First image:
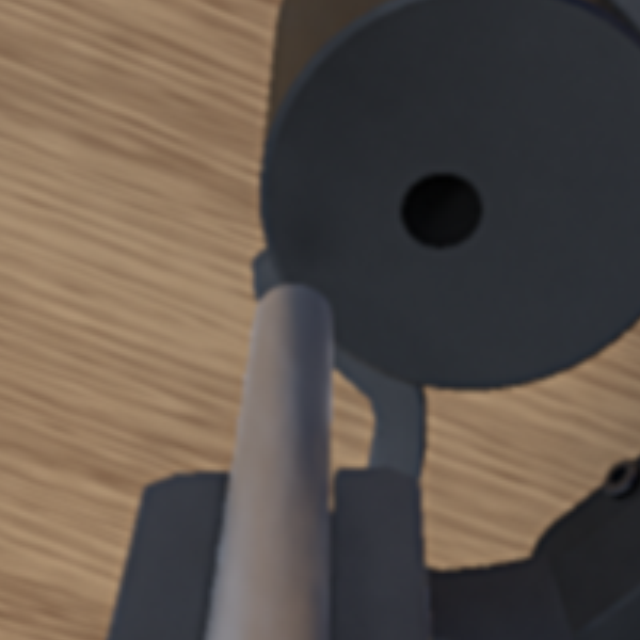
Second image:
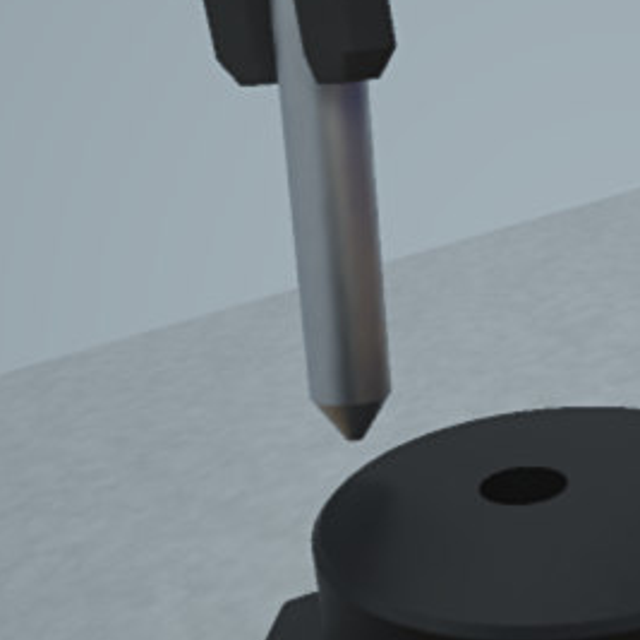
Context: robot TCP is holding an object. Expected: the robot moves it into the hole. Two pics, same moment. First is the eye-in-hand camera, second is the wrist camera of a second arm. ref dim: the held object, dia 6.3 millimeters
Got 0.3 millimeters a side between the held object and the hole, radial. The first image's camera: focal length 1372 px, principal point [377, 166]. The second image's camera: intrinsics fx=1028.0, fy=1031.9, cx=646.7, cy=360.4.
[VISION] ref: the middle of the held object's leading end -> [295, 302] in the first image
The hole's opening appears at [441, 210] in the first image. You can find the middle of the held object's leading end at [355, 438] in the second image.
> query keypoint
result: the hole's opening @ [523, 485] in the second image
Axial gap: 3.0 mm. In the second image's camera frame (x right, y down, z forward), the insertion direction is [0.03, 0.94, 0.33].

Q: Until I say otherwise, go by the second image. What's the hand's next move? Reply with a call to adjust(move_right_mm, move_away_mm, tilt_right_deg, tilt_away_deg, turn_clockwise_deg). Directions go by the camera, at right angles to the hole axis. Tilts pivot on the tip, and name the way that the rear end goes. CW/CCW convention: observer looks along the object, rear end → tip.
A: adjust(12.5, -6.2, -2, -3, 0)
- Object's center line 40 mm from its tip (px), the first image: [272, 585]
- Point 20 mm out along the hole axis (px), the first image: [466, 319]
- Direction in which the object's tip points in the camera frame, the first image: [-0.03, -0.29, 0.96]
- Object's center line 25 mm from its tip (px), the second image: [326, 115]
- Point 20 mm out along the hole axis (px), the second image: [503, 230]
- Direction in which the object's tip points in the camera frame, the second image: [0.01, 0.96, 0.27]
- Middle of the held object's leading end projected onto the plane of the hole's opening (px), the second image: [359, 473]
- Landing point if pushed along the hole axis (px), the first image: [295, 286]
